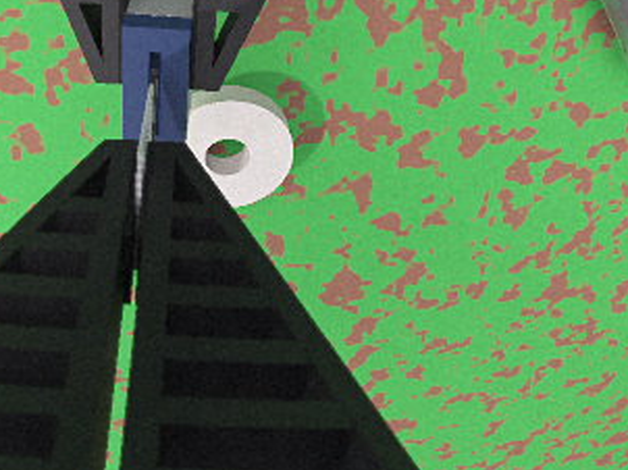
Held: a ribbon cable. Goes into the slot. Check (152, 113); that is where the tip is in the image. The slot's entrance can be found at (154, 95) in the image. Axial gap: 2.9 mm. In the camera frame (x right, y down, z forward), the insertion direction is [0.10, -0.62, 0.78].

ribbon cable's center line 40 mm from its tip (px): (138, 210)
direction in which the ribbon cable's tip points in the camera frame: [0.04, -0.39, 0.92]
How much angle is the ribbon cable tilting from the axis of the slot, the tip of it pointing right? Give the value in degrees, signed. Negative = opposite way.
-1
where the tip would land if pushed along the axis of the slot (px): (154, 105)
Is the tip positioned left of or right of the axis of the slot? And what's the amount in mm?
0 mm
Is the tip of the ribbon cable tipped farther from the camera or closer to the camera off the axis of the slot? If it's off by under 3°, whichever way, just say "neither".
farther
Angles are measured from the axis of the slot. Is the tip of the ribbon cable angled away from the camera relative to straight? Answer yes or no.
yes
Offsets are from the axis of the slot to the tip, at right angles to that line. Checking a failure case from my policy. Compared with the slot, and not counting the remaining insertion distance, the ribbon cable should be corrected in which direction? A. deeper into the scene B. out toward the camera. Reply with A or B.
B
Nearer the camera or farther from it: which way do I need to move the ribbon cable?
Nearer the camera.
